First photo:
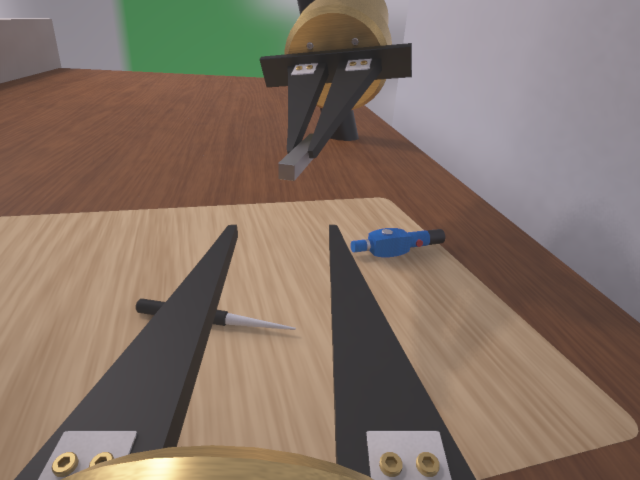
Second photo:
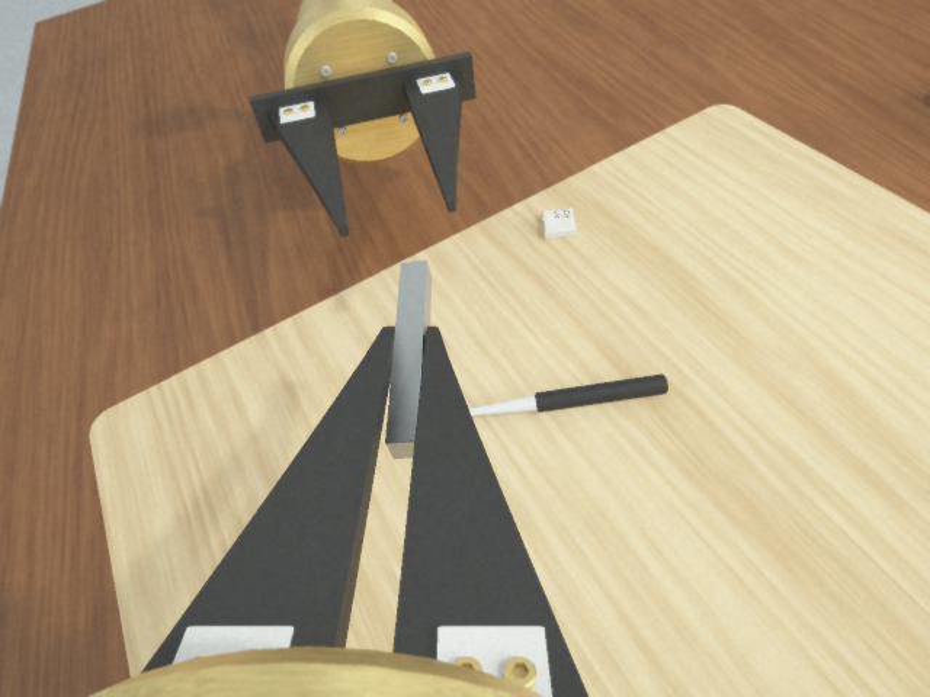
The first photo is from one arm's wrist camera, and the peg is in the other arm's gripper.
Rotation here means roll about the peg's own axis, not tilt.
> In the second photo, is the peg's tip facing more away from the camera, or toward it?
Away
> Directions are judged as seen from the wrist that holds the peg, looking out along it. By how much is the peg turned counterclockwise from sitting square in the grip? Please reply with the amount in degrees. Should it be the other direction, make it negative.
9
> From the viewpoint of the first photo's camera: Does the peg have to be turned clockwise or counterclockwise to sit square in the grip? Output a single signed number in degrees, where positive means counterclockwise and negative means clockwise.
9
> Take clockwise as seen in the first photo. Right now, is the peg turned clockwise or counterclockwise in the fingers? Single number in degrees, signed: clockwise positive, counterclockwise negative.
9
